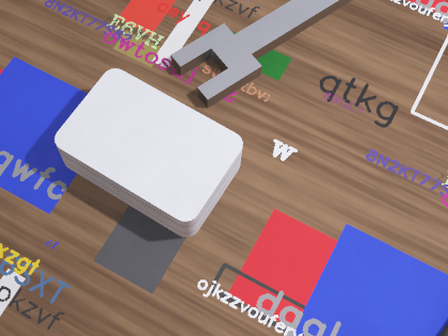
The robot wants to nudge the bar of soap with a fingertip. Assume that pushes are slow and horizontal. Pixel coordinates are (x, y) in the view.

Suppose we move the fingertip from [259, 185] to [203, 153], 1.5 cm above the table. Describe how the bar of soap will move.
It slides, and turns counterclockwise by about 10° (seen from above).
